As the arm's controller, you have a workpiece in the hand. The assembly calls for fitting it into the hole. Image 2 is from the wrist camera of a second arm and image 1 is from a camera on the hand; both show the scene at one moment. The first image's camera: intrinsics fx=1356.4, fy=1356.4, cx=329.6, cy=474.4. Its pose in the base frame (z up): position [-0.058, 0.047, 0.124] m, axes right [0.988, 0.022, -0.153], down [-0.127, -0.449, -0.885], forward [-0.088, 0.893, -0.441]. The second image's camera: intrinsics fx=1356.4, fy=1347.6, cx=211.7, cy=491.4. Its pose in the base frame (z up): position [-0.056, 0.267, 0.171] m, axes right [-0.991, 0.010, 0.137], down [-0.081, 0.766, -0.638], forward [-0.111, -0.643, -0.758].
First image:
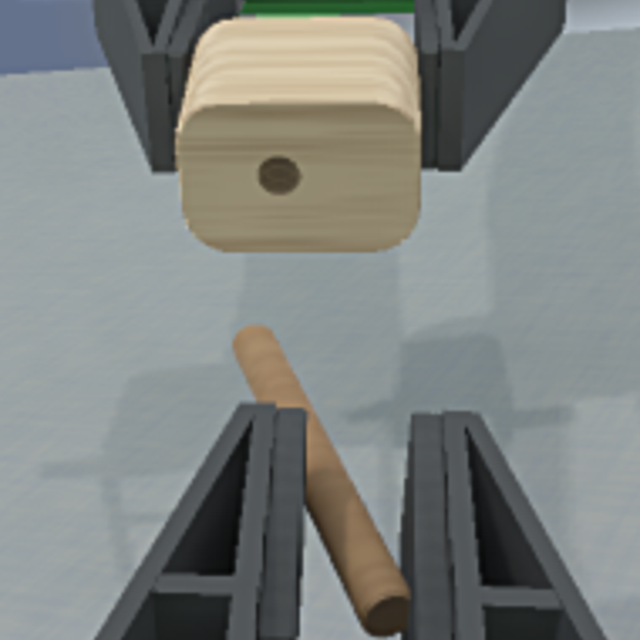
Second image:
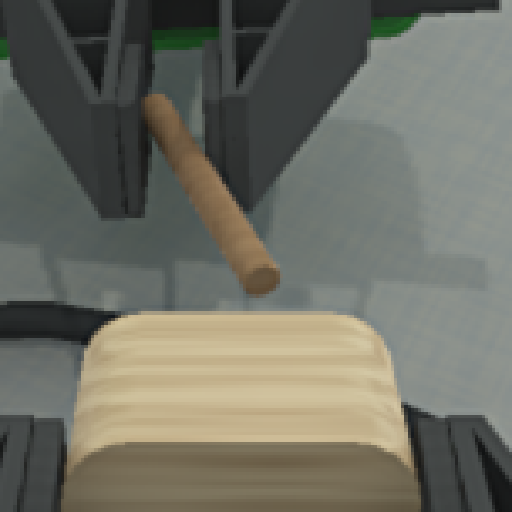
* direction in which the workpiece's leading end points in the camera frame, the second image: [0.30, 0.64, -0.71]

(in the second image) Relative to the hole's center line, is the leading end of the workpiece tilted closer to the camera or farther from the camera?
farther

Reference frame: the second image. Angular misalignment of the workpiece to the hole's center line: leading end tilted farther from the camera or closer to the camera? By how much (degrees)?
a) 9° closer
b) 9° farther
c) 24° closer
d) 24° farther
b
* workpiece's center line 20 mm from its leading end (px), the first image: [311, 459]

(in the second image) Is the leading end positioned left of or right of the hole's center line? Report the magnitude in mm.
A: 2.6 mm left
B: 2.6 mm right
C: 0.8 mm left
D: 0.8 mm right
D

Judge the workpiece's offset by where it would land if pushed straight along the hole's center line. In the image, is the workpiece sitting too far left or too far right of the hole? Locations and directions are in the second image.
Right
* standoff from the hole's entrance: 26.9 mm

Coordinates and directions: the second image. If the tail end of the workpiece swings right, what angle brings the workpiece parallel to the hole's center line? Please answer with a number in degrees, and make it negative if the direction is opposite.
17

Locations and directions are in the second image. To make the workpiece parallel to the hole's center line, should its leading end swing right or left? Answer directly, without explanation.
left

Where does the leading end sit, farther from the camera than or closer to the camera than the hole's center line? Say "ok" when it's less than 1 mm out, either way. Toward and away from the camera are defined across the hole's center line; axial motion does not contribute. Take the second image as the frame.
farther

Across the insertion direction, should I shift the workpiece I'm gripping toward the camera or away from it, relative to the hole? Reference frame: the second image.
I should shift it toward the camera.
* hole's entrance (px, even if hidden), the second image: [261, 401]
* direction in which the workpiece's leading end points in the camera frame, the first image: [-0.27, -0.54, 0.80]
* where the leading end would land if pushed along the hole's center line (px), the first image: [270, 190]
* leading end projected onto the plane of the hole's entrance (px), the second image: [272, 418]
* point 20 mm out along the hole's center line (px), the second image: [255, 296]
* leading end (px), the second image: [262, 281]
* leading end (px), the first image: [253, 343]
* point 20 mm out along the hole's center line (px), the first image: [267, 284]
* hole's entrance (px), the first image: [278, 176]

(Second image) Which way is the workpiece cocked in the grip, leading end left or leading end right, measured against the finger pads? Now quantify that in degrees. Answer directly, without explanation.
17° right
